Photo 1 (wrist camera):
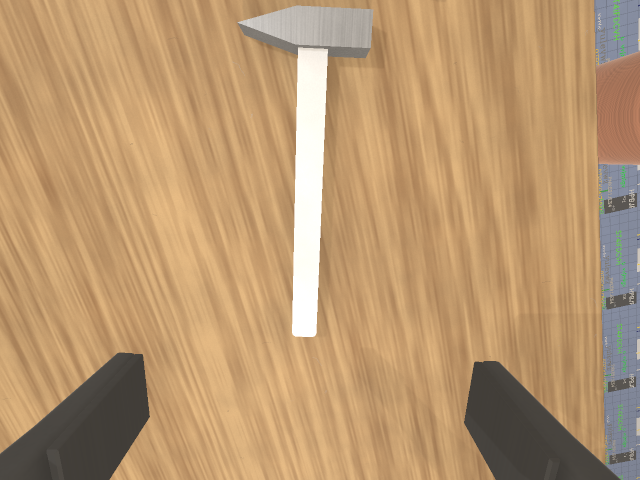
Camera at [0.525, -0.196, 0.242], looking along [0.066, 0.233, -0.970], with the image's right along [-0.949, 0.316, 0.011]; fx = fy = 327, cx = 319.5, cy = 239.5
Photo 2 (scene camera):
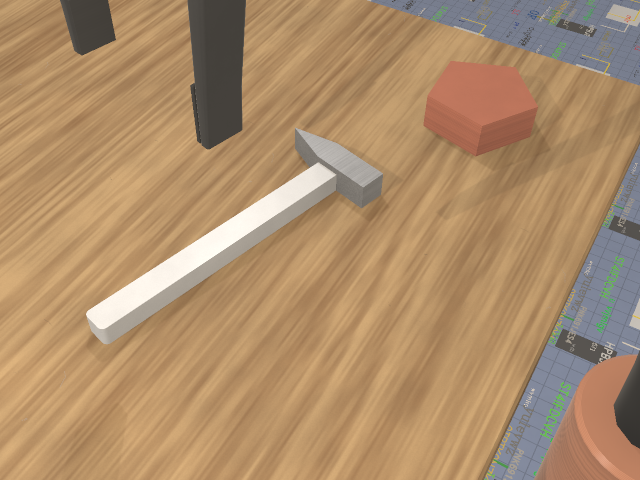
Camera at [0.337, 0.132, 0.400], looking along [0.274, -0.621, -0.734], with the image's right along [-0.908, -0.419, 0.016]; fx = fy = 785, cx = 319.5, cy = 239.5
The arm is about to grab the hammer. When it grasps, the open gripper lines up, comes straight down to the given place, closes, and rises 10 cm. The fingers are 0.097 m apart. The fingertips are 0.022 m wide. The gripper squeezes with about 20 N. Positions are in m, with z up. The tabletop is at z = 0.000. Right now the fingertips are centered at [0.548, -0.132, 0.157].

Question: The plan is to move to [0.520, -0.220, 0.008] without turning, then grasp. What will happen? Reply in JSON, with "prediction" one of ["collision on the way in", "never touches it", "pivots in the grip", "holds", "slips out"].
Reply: {"prediction": "holds"}
